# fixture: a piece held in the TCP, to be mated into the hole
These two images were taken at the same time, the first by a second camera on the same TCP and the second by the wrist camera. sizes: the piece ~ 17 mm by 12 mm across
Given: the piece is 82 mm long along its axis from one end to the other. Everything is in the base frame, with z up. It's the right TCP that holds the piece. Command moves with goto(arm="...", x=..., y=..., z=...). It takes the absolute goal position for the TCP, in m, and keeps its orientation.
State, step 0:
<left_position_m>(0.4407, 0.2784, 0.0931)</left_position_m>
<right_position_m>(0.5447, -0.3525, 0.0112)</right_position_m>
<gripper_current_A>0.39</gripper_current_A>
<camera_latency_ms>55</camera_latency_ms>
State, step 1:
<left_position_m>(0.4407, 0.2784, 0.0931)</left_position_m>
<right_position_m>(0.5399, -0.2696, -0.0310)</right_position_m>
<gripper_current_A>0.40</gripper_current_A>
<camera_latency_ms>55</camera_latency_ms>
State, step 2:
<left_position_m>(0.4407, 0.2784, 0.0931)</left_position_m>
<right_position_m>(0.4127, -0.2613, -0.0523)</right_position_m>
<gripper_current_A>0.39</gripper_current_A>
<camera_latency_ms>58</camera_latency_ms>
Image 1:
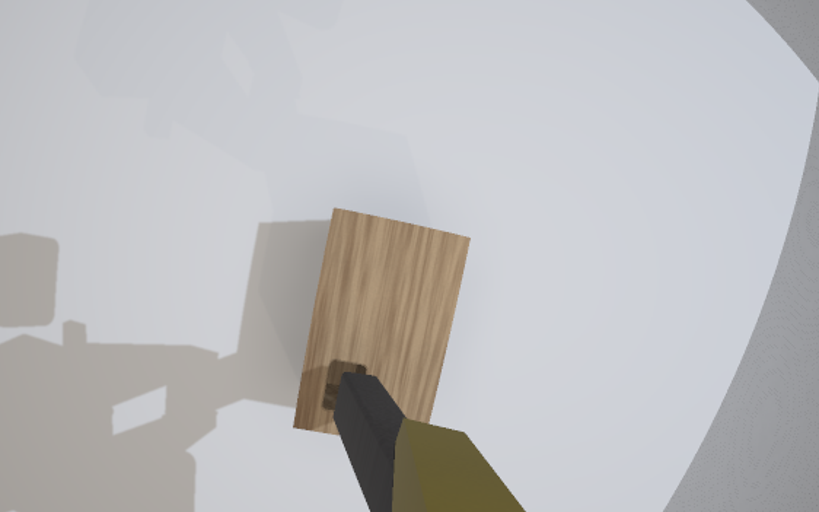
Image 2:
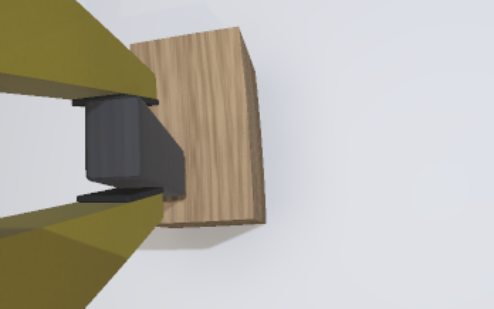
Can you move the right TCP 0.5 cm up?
goto(arm="right", x=0.4127, y=-0.2613, z=-0.0473)
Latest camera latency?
58 ms
